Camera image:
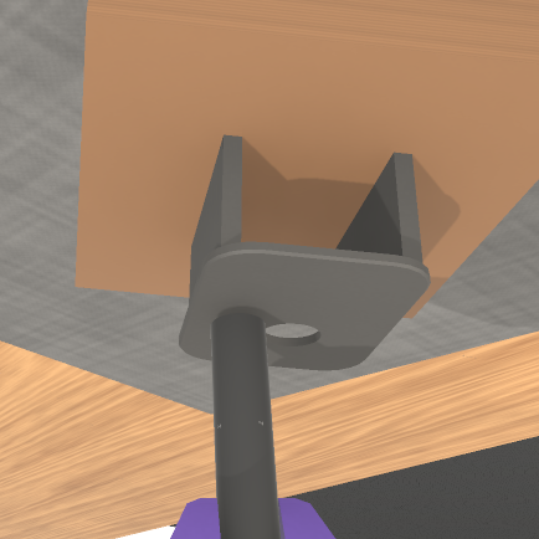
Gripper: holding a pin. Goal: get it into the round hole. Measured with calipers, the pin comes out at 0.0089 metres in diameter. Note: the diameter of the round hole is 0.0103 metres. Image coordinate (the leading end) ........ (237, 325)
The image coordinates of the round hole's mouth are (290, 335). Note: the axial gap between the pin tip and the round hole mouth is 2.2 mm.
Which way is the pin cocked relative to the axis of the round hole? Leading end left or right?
left
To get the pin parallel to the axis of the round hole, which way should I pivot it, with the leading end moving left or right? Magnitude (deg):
right, 3.6°
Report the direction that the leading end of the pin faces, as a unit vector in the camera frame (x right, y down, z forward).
[0.01, -0.84, 0.55]
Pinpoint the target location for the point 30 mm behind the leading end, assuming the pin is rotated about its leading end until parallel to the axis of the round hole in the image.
(235, 515)
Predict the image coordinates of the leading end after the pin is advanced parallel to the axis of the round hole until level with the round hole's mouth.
(237, 313)
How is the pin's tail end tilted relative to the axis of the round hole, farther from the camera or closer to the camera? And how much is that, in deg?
closer, 4.2°
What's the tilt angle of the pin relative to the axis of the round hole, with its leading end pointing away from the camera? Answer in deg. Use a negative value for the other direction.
+4.2
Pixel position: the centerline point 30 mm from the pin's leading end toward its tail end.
(247, 511)
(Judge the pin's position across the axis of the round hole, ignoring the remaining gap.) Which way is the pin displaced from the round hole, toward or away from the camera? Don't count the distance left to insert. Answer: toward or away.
toward
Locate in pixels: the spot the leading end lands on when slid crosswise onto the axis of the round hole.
(290, 347)
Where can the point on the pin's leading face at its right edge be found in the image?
(265, 324)
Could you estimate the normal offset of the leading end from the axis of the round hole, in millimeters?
12.6 mm
